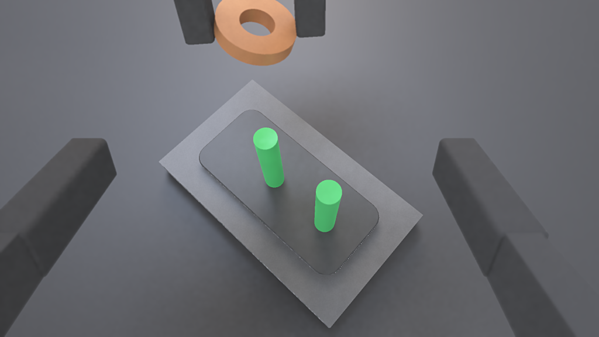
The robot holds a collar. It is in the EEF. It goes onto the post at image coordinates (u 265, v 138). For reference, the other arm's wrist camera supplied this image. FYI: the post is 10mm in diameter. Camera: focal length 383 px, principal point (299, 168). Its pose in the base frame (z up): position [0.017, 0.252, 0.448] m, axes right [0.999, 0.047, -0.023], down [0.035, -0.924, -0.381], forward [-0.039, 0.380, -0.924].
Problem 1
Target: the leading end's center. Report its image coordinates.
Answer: (254, 35)

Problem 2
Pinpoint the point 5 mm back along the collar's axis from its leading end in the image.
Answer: (257, 24)

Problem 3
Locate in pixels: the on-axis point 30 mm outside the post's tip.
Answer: (256, 97)

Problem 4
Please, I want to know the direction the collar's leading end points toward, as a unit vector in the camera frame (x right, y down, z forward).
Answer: [-0.27, 0.44, 0.85]

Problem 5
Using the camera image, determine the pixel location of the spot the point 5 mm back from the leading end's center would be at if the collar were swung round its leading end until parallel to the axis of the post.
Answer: (252, 24)

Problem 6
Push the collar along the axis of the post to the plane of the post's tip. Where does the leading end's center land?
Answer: (265, 91)

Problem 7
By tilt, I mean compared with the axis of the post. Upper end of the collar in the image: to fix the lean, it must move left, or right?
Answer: left

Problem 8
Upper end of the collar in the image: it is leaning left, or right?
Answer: right

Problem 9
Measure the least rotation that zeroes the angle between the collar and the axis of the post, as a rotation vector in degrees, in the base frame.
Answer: [6, -17, 0]

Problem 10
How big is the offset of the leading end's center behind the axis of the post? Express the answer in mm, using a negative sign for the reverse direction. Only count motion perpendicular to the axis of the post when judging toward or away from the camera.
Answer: 22

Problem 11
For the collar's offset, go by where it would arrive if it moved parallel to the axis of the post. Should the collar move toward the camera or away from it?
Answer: toward

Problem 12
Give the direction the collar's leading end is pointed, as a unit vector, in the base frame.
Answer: [-0.29, -0.10, -0.95]

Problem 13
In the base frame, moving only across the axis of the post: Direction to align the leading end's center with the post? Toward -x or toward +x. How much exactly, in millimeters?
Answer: 2 mm +x
